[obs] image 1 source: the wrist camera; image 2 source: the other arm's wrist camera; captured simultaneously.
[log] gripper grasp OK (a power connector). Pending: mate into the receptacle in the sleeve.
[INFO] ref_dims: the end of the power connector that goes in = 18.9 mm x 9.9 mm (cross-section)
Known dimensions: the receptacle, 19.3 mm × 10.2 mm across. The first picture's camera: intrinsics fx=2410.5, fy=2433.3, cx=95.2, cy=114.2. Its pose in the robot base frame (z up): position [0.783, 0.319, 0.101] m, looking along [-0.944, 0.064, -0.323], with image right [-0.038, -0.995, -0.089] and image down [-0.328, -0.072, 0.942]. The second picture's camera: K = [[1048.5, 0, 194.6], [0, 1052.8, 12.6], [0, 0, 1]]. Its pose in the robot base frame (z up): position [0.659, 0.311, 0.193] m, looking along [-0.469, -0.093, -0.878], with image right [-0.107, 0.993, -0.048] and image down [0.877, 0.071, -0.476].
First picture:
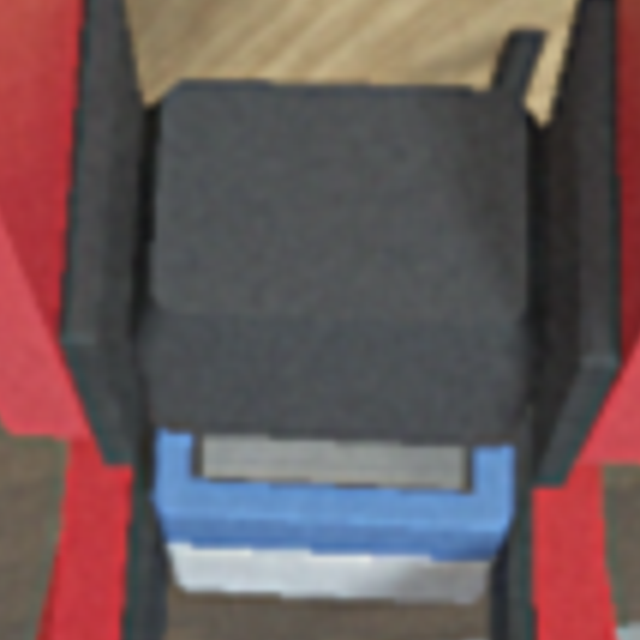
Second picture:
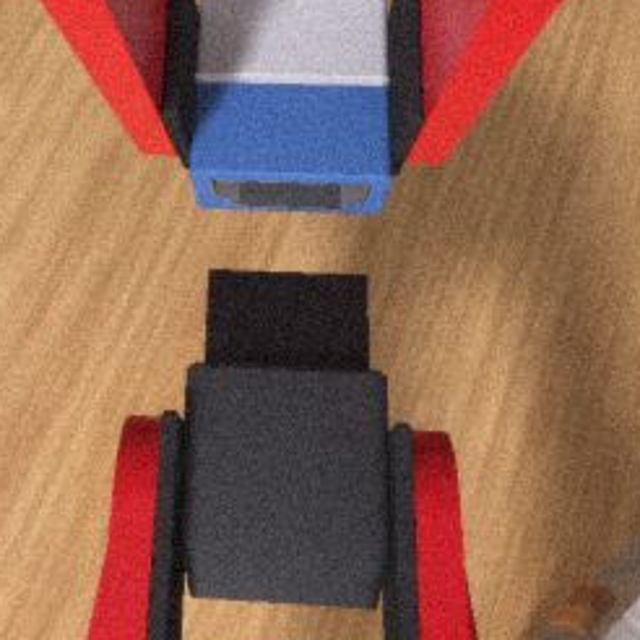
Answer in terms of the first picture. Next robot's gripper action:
It's lined up and straight, so guide it straight in.
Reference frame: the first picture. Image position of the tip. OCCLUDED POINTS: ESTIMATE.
x=336, y=368
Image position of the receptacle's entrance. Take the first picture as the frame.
x=333, y=410
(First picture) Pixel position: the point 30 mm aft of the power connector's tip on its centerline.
x=339, y=225
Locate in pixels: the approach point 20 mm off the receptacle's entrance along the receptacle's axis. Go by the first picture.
x=336, y=331
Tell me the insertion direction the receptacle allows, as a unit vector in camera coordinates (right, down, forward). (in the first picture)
[0.08, 0.36, 0.93]
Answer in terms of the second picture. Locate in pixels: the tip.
x=287, y=280
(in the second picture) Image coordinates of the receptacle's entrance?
x=289, y=195
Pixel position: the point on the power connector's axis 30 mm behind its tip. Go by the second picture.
x=283, y=554
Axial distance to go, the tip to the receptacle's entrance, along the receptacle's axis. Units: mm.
10.8 mm
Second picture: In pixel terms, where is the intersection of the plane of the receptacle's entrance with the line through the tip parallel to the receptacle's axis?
x=288, y=195
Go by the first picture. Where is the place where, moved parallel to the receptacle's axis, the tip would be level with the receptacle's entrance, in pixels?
x=334, y=408
